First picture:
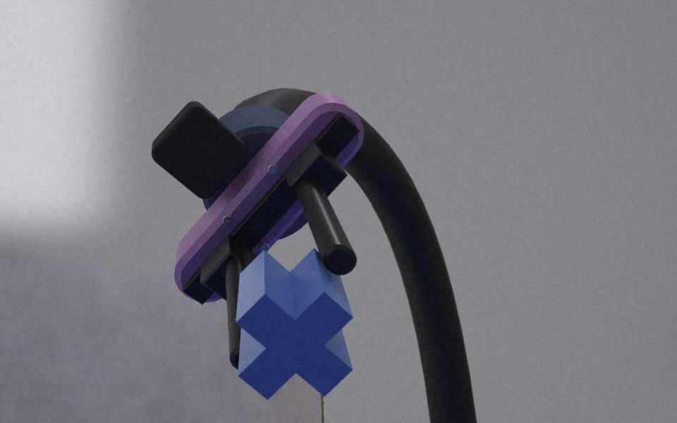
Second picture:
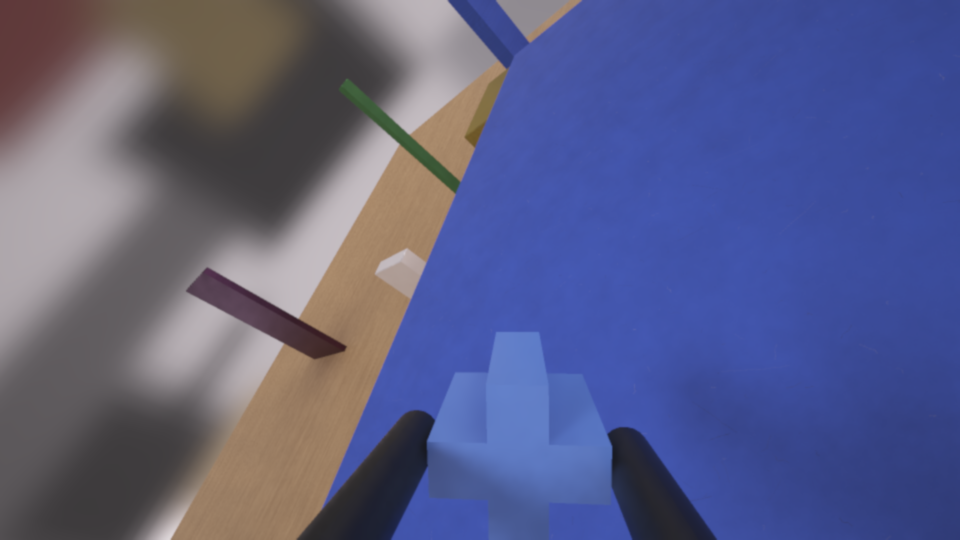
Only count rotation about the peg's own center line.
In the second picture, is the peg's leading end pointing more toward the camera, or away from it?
away
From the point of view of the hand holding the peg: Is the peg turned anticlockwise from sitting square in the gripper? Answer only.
yes
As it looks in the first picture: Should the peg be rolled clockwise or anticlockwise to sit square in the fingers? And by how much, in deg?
2.9° anticlockwise
